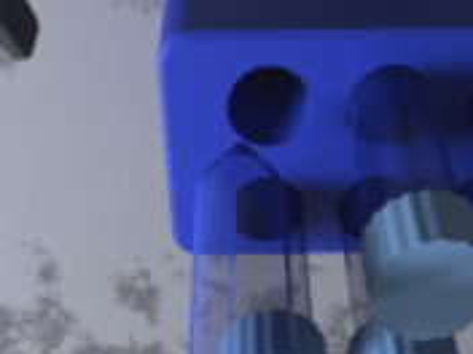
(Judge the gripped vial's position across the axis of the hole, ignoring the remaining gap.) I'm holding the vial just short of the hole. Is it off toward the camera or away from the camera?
It's off away from the camera.
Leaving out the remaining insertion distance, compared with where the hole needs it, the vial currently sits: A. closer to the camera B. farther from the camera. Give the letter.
B
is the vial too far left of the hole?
yes
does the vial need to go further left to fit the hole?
no
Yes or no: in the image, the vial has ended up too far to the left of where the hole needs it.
Yes
